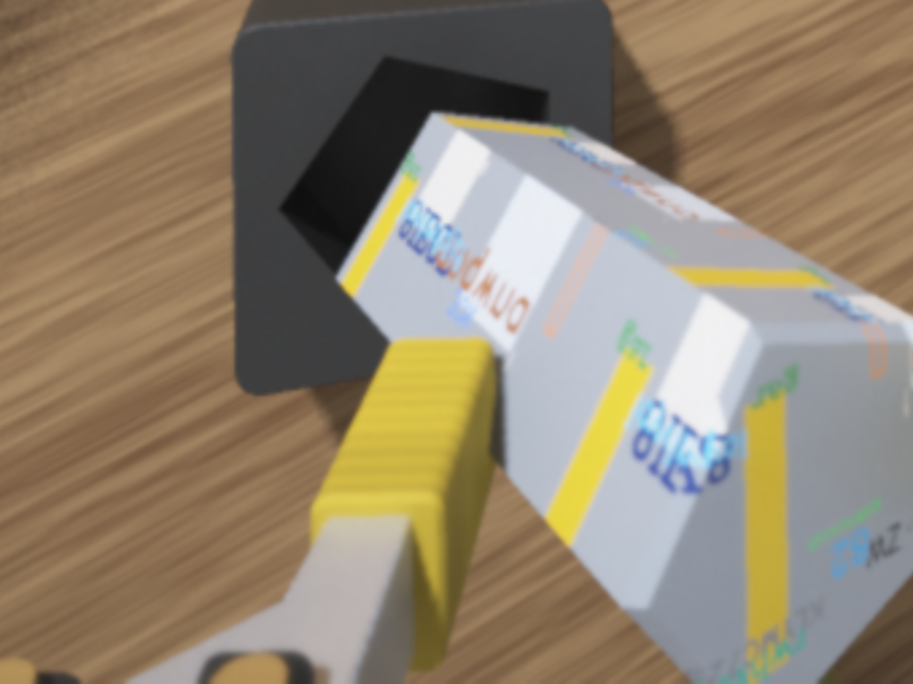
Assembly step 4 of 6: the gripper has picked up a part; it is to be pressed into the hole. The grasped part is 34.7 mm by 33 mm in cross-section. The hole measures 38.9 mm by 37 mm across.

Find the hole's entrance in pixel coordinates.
x=432, y=189

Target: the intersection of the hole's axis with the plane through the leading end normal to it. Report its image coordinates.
x=437, y=225

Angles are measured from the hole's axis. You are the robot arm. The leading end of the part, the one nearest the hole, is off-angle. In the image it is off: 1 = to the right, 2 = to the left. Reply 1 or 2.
2

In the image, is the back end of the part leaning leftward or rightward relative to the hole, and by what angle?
Rightward, 20°

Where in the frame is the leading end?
x=471, y=232

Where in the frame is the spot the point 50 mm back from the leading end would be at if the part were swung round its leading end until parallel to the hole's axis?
x=520, y=472

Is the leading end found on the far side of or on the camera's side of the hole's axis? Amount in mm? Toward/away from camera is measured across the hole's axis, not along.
Far side, 2 mm

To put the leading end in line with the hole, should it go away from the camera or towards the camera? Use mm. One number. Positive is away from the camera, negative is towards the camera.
-2

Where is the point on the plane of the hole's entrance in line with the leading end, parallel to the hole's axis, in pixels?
x=464, y=195

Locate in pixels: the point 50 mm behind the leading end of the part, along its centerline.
x=692, y=414
